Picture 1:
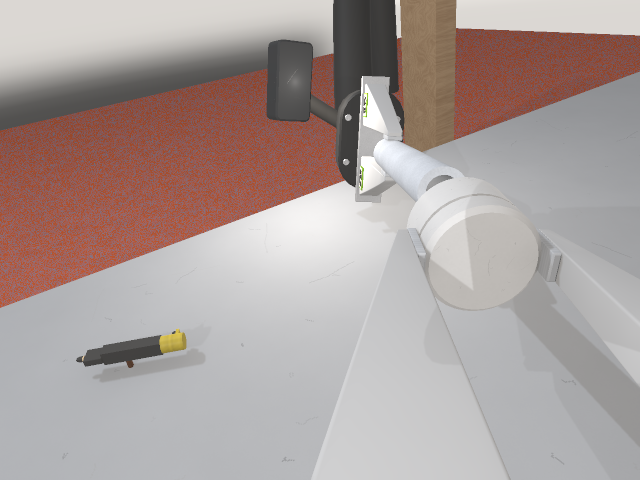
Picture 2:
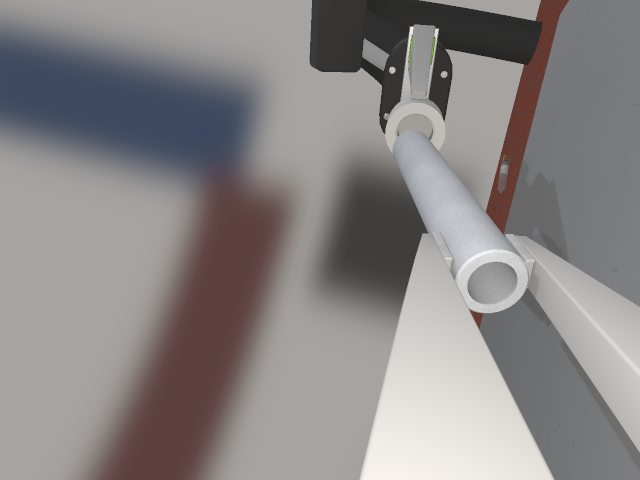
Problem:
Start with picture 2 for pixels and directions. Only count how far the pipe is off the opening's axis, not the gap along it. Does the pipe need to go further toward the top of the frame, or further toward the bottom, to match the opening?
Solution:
Further toward the top
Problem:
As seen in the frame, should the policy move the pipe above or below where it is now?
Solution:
Above
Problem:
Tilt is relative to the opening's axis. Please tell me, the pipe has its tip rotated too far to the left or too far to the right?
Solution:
Too far to the left.
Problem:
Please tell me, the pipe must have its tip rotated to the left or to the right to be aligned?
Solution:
To the right.
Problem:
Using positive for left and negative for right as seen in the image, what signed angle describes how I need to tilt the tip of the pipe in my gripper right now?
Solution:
-9°
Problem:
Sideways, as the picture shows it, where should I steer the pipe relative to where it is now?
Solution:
Further right
